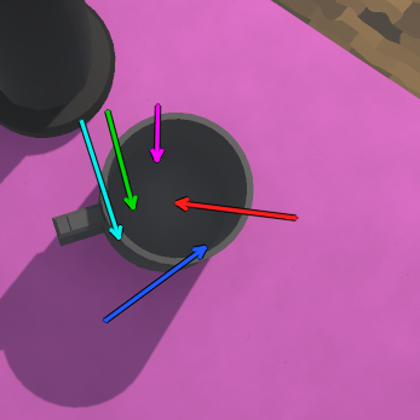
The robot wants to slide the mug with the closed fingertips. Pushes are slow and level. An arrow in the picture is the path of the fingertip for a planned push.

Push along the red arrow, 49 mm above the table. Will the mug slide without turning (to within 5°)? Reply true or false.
true
